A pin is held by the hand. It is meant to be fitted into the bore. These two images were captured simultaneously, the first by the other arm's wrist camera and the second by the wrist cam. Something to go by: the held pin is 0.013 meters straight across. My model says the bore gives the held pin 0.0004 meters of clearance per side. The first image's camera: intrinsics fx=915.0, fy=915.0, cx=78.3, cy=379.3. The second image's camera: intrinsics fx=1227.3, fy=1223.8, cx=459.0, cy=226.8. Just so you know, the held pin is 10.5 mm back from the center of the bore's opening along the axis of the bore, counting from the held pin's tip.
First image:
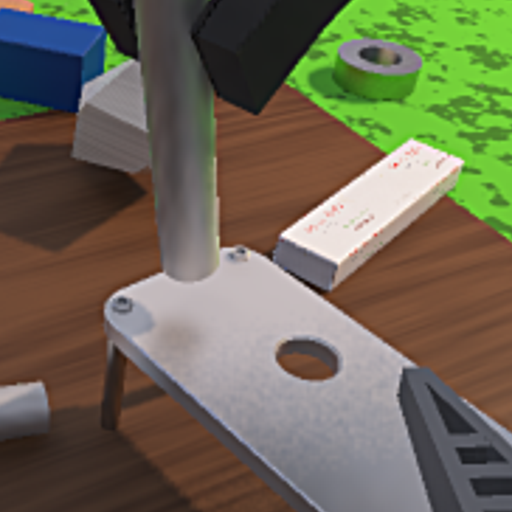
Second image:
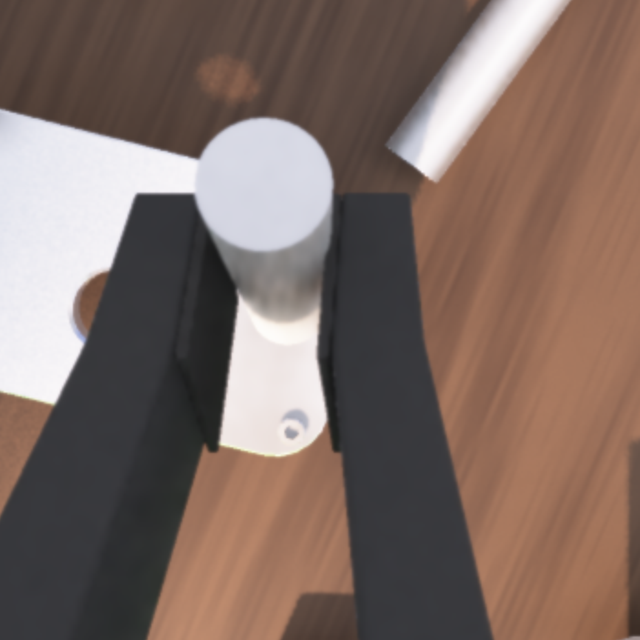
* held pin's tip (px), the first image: (190, 261)
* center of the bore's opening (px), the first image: (308, 357)
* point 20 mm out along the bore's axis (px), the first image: (330, 283)
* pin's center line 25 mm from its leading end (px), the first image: (183, 172)
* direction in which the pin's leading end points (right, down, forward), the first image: [0.14, 0.62, 0.77]
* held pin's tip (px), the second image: (288, 305)
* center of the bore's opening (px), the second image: (111, 310)
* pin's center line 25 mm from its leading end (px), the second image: (284, 284)
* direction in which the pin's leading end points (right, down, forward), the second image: [-0.11, 0.19, 0.98]
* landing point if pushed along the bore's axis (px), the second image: (294, 299)
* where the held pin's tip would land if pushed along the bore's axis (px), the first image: (184, 298)
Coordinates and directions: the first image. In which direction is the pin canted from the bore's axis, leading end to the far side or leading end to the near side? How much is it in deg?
11 degrees to the far side
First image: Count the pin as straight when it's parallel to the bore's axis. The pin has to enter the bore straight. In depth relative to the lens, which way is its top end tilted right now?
Toward the lens
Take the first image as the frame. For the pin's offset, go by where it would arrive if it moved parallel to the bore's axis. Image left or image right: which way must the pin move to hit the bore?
Image right
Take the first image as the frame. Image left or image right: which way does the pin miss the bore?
Image left
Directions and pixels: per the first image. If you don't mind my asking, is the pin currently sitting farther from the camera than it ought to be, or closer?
farther
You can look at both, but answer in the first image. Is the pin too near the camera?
No
